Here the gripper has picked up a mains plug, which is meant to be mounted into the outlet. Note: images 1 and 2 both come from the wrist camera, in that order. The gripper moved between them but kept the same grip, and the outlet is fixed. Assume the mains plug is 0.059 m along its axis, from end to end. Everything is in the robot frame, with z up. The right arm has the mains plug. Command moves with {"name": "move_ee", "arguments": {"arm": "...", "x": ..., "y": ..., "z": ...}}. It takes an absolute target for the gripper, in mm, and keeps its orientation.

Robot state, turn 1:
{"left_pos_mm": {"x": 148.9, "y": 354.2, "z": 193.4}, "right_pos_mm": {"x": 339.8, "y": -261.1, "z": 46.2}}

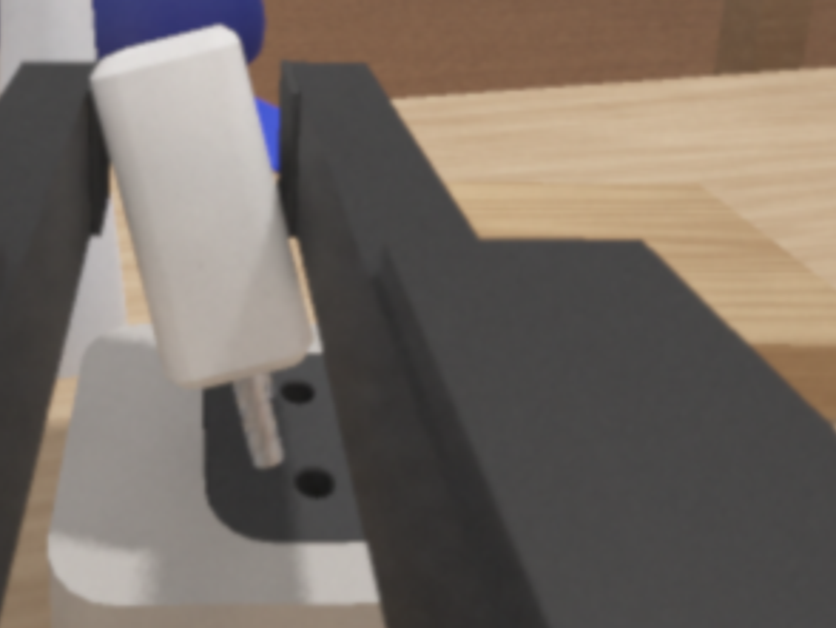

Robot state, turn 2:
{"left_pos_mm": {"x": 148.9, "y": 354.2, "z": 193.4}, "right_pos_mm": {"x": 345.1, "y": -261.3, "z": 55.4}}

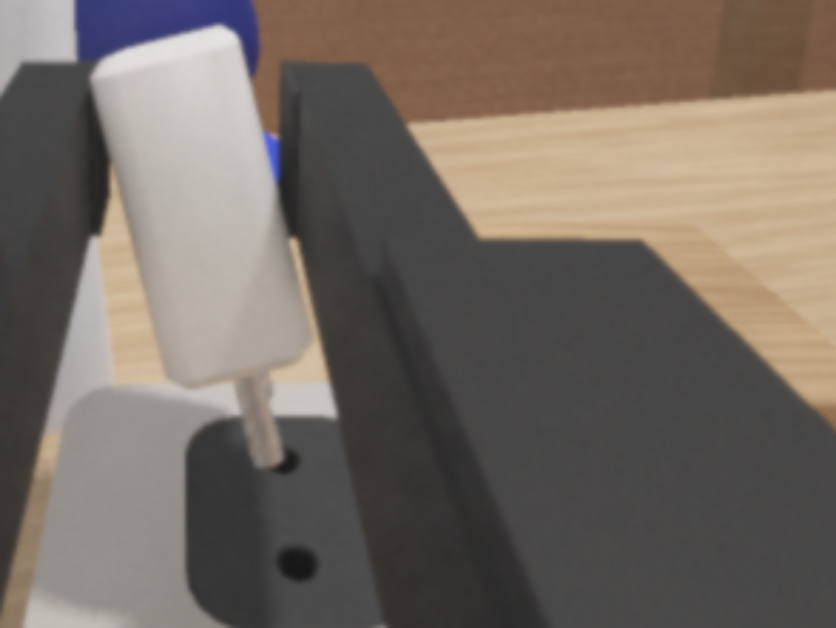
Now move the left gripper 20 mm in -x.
{"name": "move_ee", "arguments": {"arm": "left", "x": 128.9, "y": 354.2, "z": 193.4}}

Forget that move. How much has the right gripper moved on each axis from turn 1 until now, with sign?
{"x": 5.3, "y": -0.2, "z": 9.2}

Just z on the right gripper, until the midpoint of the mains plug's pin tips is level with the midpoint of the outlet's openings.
{"name": "move_ee", "arguments": {"arm": "right", "x": 345.1, "y": -261.3, "z": 41.7}}
